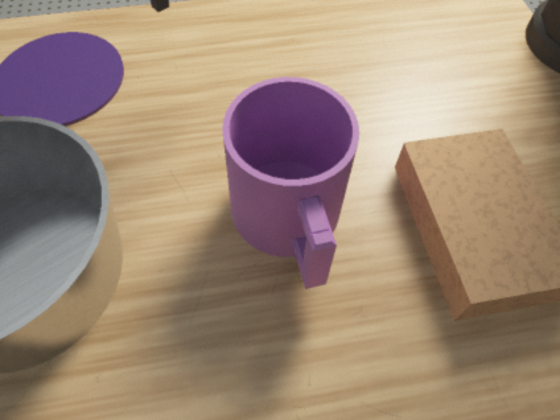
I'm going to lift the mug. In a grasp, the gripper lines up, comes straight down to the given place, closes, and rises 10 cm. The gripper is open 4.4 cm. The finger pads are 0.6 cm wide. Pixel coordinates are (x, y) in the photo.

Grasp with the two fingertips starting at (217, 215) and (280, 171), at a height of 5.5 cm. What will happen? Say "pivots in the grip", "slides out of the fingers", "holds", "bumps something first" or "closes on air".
holds
